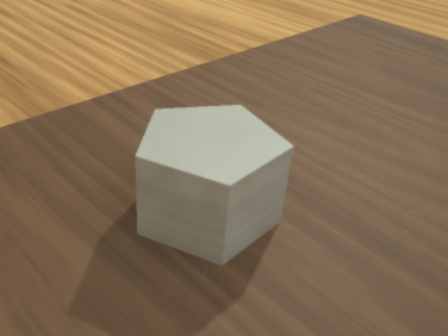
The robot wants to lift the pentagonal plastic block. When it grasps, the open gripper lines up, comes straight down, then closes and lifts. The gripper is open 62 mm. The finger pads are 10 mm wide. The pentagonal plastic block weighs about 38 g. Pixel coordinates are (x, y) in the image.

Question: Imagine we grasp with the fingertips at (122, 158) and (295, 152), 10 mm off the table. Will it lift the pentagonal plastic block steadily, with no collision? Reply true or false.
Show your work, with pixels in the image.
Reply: Way in: clear.
The fingers overlap it by 19 mm from their tips.
Width at the pads: 32 mm
Once gripped, the pads press on it about 20° from head-on.
Weight: about 38 g
Center of mass: (207, 177), 19 mm horizontally from the middle of where it's gripped
The pads can hold that.
Answer: true
